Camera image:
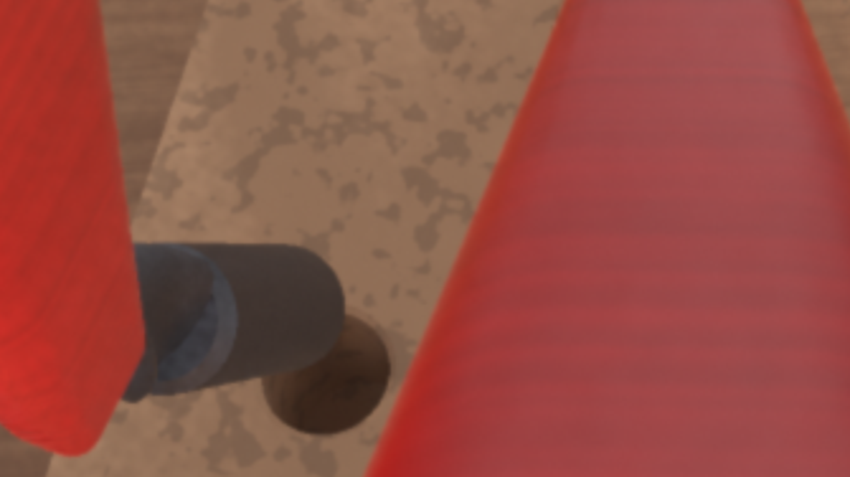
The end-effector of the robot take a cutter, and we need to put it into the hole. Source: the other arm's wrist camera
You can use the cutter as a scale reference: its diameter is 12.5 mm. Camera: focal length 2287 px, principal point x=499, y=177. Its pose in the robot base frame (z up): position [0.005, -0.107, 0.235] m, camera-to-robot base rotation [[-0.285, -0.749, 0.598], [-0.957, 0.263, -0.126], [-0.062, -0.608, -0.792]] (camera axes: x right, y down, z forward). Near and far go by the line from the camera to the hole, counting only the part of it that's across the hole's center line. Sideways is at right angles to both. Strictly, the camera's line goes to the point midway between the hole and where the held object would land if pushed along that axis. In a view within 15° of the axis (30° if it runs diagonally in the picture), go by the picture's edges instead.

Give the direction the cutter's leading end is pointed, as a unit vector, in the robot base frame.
[0.52, -0.27, -0.81]

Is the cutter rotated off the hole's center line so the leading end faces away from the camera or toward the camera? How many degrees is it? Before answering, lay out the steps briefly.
Leading end at x=286, y=307
30 mm back along its center line: x=198, y=315
If it were straight, that would be at x=215, y=179
The difference has a component of 98.3 px toward the camera
At about 10.4 px/mm, that's 98.3 / 10.4 = 9.5 mm
Its back end leans asin(9.5 / 30) = 18° that way, so its leading end points away from the camera
So: Away, 18 degrees

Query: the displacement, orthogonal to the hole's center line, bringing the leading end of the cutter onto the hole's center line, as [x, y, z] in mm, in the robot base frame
[-0.1, -0.3, 0.0]

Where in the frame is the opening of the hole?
x=324, y=370

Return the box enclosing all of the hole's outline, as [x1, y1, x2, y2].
[260, 309, 388, 432]

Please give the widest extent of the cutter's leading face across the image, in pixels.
101 px

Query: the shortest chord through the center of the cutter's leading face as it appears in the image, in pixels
98 px

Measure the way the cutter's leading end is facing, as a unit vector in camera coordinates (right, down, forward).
[0.16, 0.03, 0.99]

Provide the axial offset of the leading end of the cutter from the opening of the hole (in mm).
18.2 mm

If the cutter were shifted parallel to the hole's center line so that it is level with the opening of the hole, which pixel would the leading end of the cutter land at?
x=321, y=370
